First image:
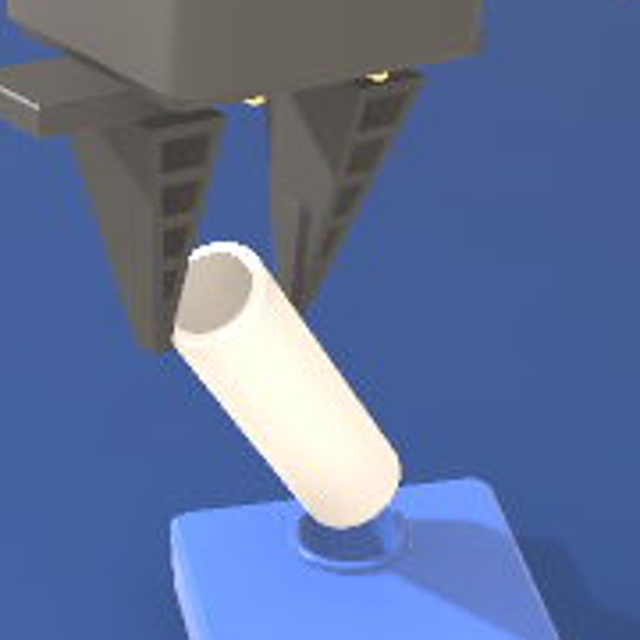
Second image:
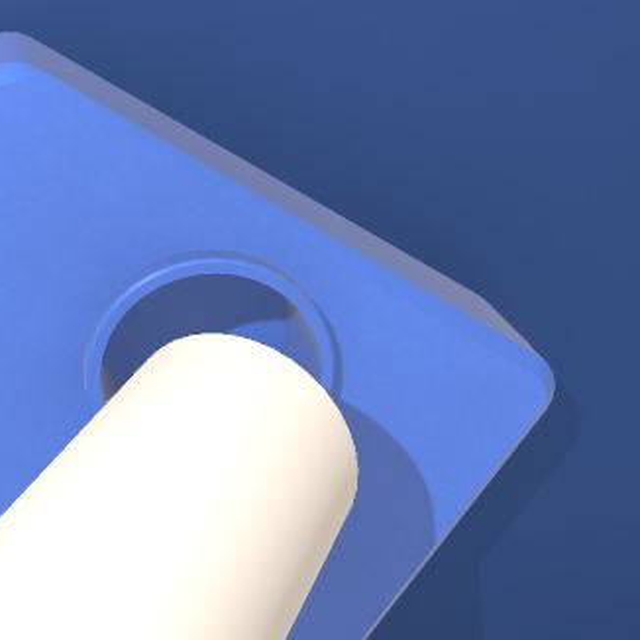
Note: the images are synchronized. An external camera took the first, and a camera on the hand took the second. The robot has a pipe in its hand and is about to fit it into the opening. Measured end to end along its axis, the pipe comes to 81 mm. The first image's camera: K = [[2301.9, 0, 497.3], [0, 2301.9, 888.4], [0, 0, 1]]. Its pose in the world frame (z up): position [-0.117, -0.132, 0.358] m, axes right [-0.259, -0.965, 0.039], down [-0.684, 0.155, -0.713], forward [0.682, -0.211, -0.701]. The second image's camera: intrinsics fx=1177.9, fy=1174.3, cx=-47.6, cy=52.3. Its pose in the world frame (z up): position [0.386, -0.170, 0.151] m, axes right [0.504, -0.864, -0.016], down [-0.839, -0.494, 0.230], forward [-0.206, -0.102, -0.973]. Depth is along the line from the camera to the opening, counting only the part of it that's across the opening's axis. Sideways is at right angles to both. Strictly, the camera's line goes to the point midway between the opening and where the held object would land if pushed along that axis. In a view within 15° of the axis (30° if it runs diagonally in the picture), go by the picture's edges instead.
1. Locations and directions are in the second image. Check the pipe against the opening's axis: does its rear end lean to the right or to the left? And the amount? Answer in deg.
Left, 30°
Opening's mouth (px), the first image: [350, 529]
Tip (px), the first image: [350, 480]
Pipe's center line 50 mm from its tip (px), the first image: [267, 370]
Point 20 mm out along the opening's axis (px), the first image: [349, 461]
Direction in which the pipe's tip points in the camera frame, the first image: [0.32, 0.34, 0.89]
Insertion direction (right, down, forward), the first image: [-0.04, 0.71, 0.70]
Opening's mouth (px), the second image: [210, 375]
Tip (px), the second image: [237, 443]
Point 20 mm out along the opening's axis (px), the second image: [248, 471]
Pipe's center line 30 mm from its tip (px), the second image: [119, 612]
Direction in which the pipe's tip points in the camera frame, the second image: [0.54, -0.22, 0.81]
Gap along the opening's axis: 14.5 mm
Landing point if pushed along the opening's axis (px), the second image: [210, 376]
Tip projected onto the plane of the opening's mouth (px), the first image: [351, 530]

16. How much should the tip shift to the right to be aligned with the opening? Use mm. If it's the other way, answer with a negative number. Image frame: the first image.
-0.1
